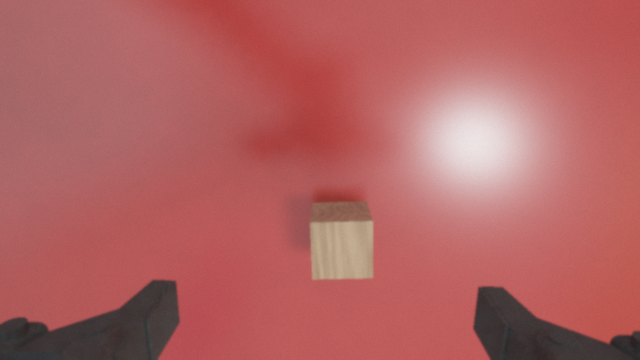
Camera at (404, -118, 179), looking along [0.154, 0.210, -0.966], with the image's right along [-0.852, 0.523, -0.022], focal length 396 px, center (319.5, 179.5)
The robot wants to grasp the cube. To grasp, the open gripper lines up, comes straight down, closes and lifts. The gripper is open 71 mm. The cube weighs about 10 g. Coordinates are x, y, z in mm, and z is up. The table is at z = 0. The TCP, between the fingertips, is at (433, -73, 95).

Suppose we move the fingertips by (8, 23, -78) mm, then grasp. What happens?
It's held firmly, and lifts cleanly.
